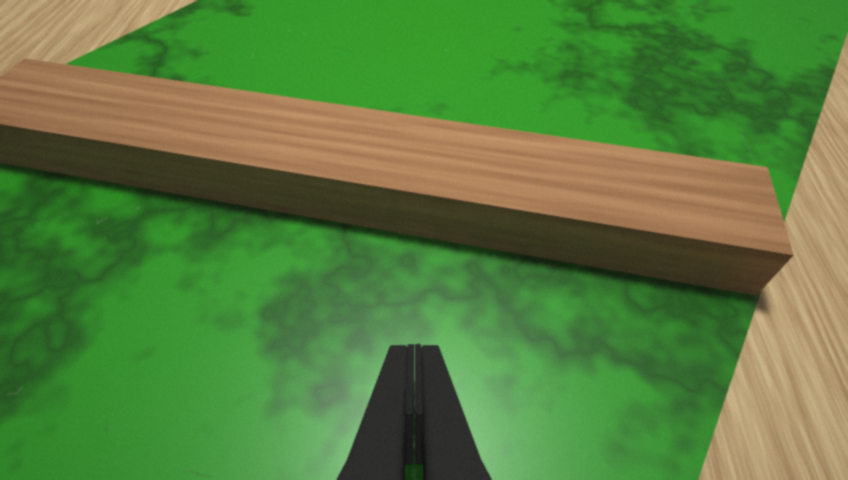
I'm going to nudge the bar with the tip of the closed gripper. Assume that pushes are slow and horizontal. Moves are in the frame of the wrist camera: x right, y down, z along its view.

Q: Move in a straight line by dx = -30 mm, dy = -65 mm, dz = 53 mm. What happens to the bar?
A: It slides along with almost no turn.
